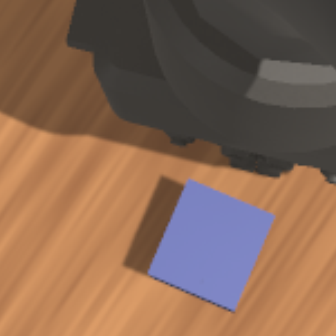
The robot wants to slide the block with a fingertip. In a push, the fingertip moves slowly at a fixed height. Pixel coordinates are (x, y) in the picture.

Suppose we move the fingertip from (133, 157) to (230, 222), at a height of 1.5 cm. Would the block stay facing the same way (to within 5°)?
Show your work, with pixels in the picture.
In the picture, it goes mostly right.
The center of mass is at (211, 247).
The push's line passes above the center of mass.
Pushing right, above the center of mass, turns it clockwise.
Answer: No
